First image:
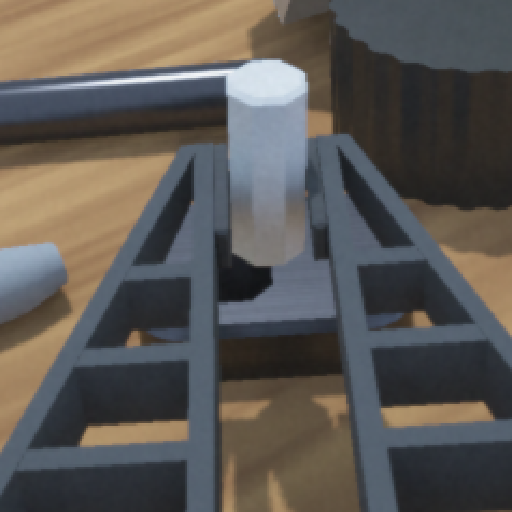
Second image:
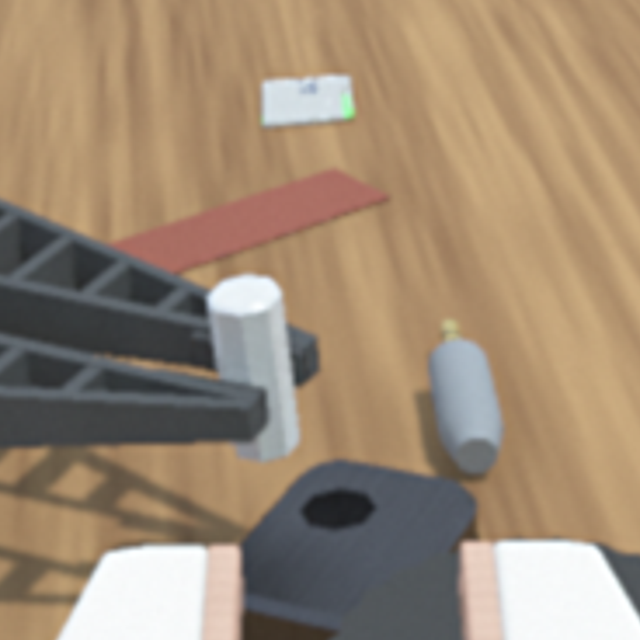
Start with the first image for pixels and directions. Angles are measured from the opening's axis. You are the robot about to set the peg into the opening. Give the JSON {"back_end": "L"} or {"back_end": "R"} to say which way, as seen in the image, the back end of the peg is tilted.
{"back_end": "R"}

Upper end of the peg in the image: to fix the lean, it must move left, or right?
left

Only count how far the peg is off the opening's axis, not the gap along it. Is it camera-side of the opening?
Yes.

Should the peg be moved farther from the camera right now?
Yes

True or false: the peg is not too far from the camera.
True

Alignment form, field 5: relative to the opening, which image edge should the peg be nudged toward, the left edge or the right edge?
Left edge

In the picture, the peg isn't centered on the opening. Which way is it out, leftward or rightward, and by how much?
Rightward, 4.8 mm
